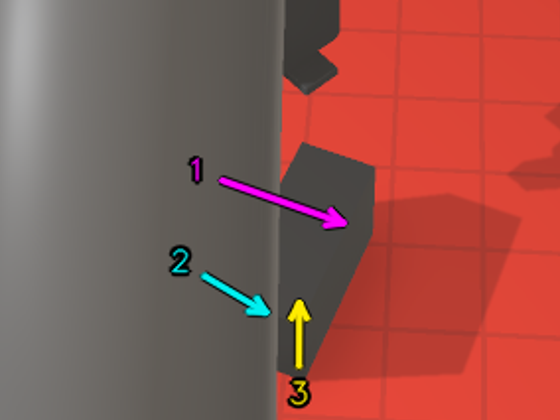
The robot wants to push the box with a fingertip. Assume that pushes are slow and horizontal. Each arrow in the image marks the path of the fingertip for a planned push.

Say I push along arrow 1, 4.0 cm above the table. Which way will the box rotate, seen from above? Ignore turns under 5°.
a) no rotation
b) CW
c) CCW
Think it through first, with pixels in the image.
The push goes from [222, 180] to [343, 223].
In the image, it goes mostly right.
The center of mass is at [303, 261].
The push's line passes above the center of mass.
Pushing right, above the center of mass, turns it clockwise.
Answer: b
